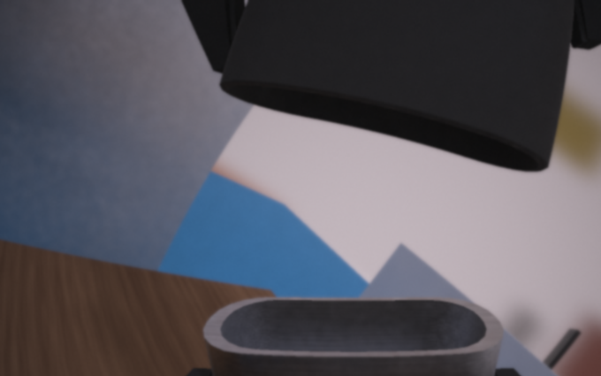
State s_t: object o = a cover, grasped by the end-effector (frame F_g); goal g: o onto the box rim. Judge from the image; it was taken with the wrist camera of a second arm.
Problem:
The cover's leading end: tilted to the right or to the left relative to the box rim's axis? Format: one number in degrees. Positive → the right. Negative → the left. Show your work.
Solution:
Leading end at x=378, y=121
20 mm back along its center line: x=408, y=14
If it were straight, that would be at x=378, y=6
The difference has a component of 30.9 px to the right
At about 6.19 px/mm, that's 30.9 / 6.19 = 5.0 mm
Its rear end leans asin(5.0 / 20) = 14° that way, so its leading end points to the left
=> -14

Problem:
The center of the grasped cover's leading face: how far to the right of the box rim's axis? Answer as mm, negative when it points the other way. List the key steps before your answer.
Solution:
Leading end at x=378, y=121, box rim at x=353, y=322
Gap along the axis ≈ 31.6 mm
Pushed straight on, it lands at x=375, y=311
Its miss has a component of 22.3 px to the right
Scale that way ≈ 5.95 px/mm
Offset = 22.3 / 5.95 = 3.7 mm
=> 3.7

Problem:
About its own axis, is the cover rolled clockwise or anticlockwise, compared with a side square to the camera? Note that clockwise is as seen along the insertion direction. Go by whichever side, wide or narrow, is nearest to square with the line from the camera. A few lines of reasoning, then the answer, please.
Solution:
Across its leading end, its midline runs from x=231, y=96 to x=539, y=172
Square to the camera, that would run from x=221, y=91 to x=530, y=172
So it's rolled about 8° clockwise
=> clockwise

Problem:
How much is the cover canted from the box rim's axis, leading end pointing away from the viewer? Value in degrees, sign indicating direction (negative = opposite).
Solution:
-3

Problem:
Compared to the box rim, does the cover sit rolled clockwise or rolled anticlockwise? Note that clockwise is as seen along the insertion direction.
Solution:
clockwise

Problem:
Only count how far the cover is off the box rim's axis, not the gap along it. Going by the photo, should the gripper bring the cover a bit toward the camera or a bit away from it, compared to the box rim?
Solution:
A bit toward the camera, 4.2 mm.

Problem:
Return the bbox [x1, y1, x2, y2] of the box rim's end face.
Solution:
[203, 297, 502, 356]

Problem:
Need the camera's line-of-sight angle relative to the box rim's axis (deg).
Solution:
63
